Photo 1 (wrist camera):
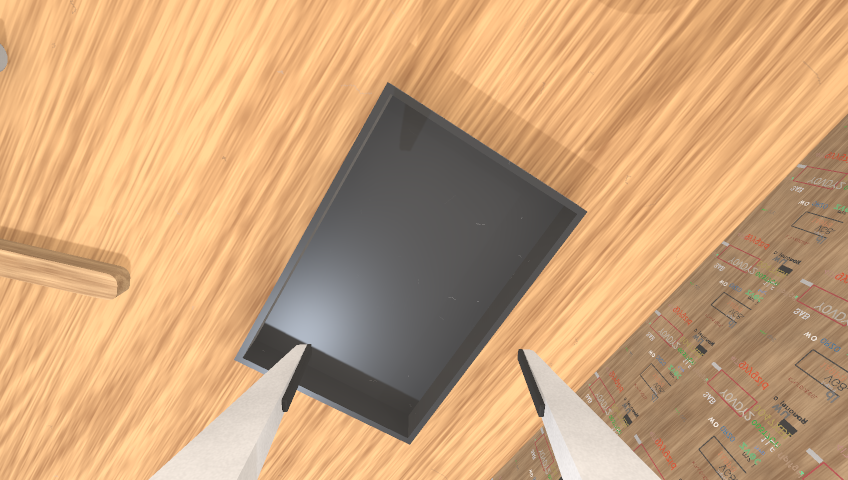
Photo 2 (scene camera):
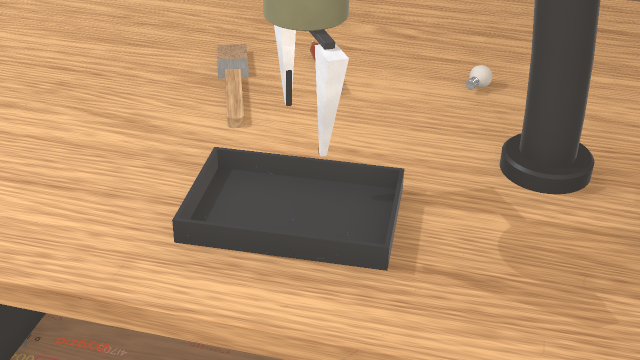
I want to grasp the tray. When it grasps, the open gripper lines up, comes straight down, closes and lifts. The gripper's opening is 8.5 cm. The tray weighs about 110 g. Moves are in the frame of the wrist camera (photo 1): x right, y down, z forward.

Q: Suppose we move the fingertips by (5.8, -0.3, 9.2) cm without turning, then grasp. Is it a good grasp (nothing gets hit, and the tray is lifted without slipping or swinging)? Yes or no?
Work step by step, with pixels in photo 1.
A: Open fingertips: (442, 305) and (577, 309)
Their height above the table: 0.7 cm
Way in: clear.
The fingers overlap it by 1.7 cm from their tips.
Width at the pads: 0.6 cm
Once gripped, the pads press on it about 20° from head-on.
Weight: about 110 g
Center of mass: (401, 277), 6.2 cm horizontally from the middle of where it's gripped
That's more twist than the pads can resist.
Answer: No
